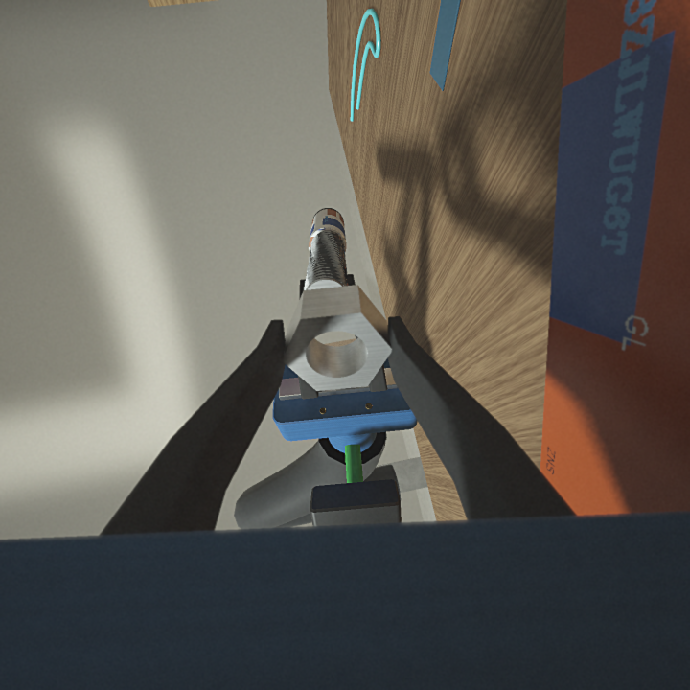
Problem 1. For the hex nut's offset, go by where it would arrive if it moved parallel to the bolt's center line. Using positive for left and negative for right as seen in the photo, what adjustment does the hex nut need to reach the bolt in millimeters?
+4.7 mm
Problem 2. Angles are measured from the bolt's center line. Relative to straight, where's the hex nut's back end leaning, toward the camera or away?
It's leaning away from the camera.
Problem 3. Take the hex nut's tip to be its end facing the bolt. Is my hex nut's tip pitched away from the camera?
No.
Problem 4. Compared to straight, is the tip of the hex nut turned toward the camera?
Yes
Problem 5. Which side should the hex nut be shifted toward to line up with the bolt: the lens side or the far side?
the far side
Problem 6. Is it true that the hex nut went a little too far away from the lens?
No
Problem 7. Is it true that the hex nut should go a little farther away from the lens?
Yes
